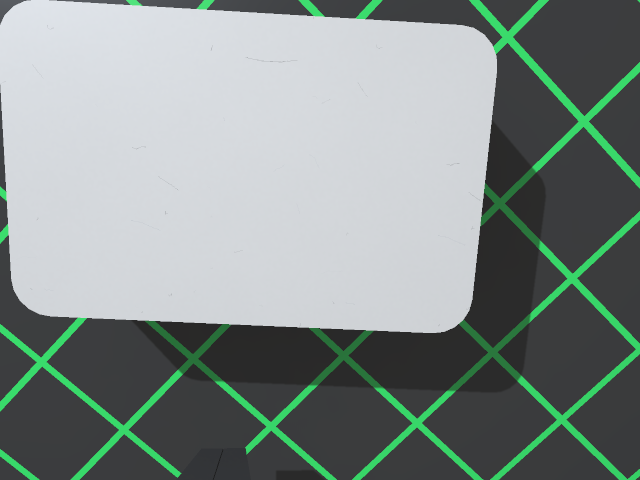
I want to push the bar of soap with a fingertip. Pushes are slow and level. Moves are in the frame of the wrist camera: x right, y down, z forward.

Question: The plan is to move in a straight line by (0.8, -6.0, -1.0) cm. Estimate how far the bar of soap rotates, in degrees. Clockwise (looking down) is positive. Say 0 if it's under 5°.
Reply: 0
